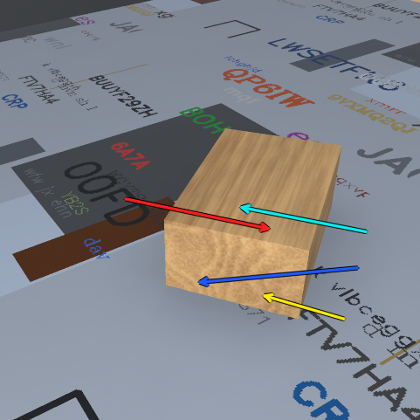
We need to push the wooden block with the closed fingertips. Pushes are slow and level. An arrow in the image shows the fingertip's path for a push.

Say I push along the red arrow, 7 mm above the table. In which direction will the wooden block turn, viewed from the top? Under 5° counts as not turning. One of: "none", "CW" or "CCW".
CW
